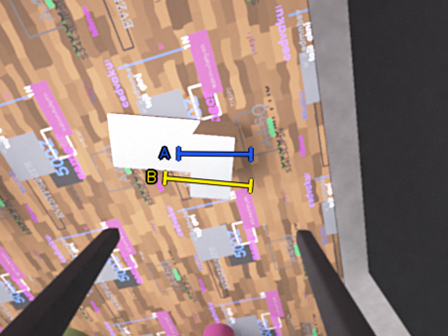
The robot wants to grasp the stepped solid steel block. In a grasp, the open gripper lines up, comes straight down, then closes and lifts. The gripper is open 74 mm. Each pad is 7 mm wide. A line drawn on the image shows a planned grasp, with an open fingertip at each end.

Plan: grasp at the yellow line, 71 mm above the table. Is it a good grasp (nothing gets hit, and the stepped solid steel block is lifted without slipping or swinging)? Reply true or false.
false
